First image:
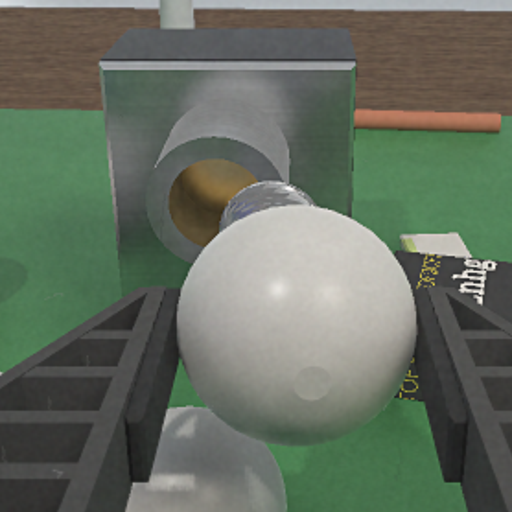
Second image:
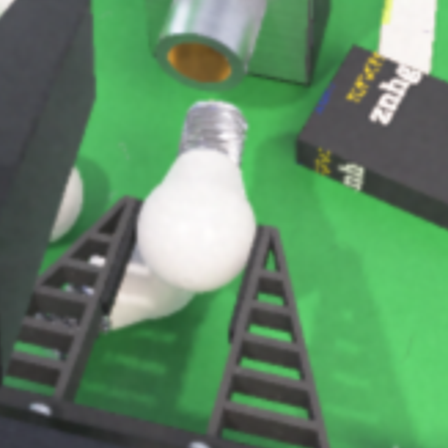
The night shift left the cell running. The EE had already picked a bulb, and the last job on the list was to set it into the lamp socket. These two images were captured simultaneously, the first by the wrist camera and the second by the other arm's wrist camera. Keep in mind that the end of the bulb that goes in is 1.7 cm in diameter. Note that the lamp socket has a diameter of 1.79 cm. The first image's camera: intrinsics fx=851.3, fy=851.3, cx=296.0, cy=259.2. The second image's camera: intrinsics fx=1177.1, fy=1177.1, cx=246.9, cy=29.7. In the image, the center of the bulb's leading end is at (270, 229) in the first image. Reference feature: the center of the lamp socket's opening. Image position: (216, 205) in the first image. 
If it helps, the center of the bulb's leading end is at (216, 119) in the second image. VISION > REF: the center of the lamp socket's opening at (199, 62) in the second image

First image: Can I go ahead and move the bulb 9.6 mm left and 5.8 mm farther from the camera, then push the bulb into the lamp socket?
Not yet. Swing the bulb's tail end 6 degrees left and 6 degrees farther from the camera, pivoting on its leading end. Then make that move, and push it straight in.
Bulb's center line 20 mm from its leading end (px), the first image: (283, 276)
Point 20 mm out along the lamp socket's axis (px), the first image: (206, 251)
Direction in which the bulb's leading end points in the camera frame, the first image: [-0.12, -0.36, 0.92]
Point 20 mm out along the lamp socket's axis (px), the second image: (179, 120)
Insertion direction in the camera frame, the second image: [0.24, -0.75, 0.61]
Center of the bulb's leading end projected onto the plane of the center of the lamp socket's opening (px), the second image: (235, 61)
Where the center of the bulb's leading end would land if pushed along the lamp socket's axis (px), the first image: (273, 184)
